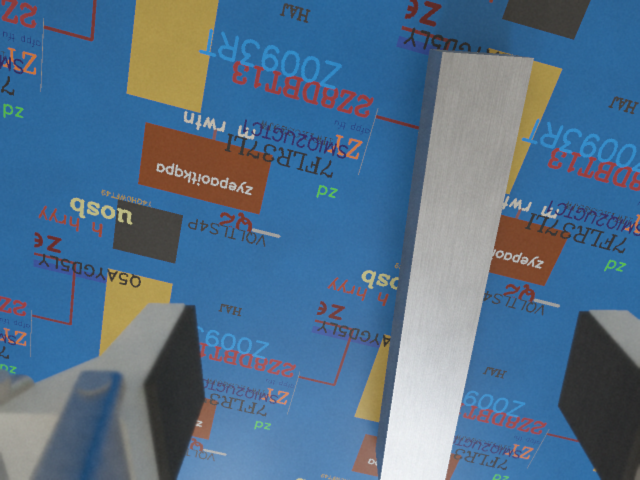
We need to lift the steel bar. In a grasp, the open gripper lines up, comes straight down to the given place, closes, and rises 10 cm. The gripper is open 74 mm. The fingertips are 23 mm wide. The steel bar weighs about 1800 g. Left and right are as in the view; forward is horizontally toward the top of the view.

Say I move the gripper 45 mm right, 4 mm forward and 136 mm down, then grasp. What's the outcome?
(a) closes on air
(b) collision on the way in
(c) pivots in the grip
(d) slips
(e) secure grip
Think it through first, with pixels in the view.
Open fingertips: (374, 166) and (542, 167)
Their height above the table: 15 mm
Way in: clear.
The fingers overlap it by 15 mm from their tips.
Width at the pads: 35 mm
Once gripped, the pads press on it head-on.
Weight: about 1800 g
Center of mass: (436, 298), 67 mm horizontally from the middle of where it's gripped
That's more twist than the pads can resist.
Answer: c

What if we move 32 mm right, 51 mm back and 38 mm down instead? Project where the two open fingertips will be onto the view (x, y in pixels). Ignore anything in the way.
(349, 419) and (590, 424)

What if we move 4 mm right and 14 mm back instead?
(224, 406) and (573, 413)

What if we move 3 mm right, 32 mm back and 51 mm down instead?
(258, 343) and (490, 347)

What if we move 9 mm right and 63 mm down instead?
(276, 237) and (511, 239)
